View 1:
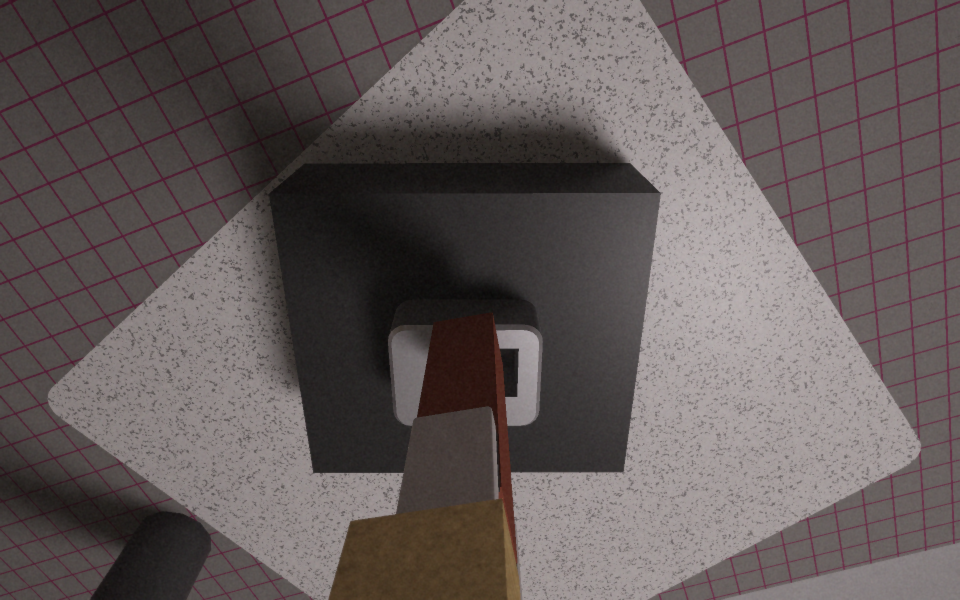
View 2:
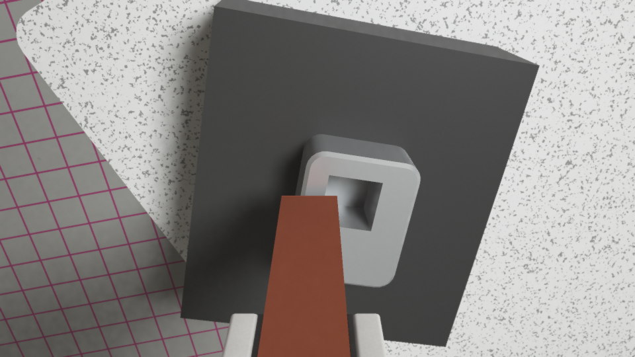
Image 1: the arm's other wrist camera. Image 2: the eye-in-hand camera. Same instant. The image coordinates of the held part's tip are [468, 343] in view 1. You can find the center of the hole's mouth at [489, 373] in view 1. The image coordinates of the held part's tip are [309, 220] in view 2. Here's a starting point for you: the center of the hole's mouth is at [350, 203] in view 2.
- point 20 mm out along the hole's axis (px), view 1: [490, 402]
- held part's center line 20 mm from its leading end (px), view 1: [467, 369]
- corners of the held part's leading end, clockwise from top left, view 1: [433, 322], [492, 312], [502, 364], [445, 374]
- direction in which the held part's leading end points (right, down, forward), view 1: [0.00, -0.37, 0.93]
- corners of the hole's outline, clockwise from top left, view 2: [329, 175], [382, 183], [371, 231], [319, 224]
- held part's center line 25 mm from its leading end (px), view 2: [308, 250]
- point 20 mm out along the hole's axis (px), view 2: [356, 226]
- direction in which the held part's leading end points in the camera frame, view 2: [0.00, -0.37, 0.93]
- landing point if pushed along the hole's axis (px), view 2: [309, 215]
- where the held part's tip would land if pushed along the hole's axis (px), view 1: [468, 337]
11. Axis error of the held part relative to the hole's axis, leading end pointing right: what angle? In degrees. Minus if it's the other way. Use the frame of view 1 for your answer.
0
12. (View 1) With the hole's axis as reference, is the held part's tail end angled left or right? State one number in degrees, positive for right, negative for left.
0
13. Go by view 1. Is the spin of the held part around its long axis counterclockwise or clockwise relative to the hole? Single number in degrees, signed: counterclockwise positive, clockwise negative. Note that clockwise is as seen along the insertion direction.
10
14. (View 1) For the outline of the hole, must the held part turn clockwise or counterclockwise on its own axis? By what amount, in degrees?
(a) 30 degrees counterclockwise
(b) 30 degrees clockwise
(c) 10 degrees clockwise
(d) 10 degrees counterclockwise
c
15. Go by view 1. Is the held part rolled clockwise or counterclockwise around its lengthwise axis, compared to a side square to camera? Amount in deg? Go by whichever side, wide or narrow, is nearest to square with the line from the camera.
13 degrees counterclockwise
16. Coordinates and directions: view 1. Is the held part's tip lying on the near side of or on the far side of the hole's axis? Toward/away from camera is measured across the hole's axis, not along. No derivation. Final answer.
near side
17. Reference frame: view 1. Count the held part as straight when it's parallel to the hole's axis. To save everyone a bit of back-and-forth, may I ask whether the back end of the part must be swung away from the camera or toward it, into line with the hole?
Away
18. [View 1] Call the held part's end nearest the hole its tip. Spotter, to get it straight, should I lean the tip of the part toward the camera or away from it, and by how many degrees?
Toward the camera, 4°
